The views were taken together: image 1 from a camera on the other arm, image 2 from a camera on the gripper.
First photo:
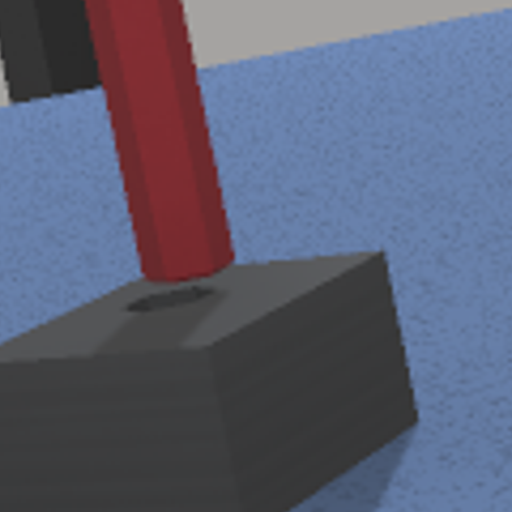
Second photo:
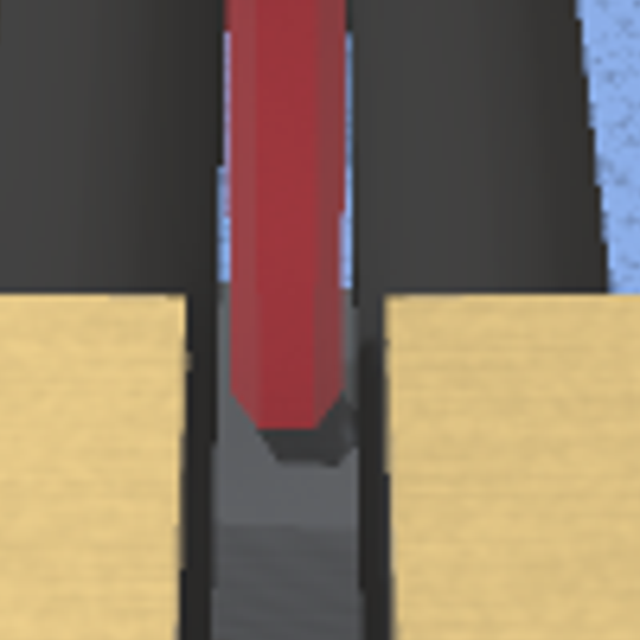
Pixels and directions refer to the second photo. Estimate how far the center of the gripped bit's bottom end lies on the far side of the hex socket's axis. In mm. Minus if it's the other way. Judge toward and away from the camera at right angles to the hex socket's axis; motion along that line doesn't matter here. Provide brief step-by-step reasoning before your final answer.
The second photo: tip at (286, 398), hex socket at (311, 427)
The first photo: tip at (190, 274), hex socket at (168, 299)
Let g be the gap along the axis, d the offset away from the second photo's camera, and s the offset to the right in the second photo
s ≈ -1.8 mm
In the second photo it looks 2.1 mm out along the axis: 0.67 g + 0.75 d = 2.1
In the first photo it looks 1.6 mm out along the axis: 0.98 g - 0.09 d - 0.15 s = 1.6
Solving: g = 1.5 mm, d = 1.5 mm
Final answer: 1.5
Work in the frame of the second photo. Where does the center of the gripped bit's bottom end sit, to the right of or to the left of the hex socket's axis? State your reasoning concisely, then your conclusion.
Tip at (286, 398), hex socket at (311, 427)
Gap along the axis ≈ 1.5 mm
Pushed straight in, it lands at (286, 412)
Its miss has a component of 25.1 px left
Scale that way ≈ 14.08 px/mm
Offset = 25.1 / 14.08 = 1.8 mm
Final answer: Left
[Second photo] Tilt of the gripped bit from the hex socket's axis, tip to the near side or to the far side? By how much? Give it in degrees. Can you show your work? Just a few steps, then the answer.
If it were straight, the gripped bit would be seen about 42° from end-on
It's seen about 42° from end-on
Its back end leans 42 - 42 = 0°
Final answer: 0 degrees
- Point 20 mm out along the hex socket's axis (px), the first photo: (118, 58)
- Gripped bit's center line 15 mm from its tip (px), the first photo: (152, 94)
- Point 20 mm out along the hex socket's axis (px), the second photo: (313, 228)
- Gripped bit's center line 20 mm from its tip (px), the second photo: (286, 196)
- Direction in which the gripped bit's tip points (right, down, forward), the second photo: [0.00, 0.82, 0.57]
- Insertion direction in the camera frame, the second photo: [0.00, 0.82, 0.57]
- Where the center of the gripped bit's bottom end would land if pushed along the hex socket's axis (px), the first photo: (194, 292)
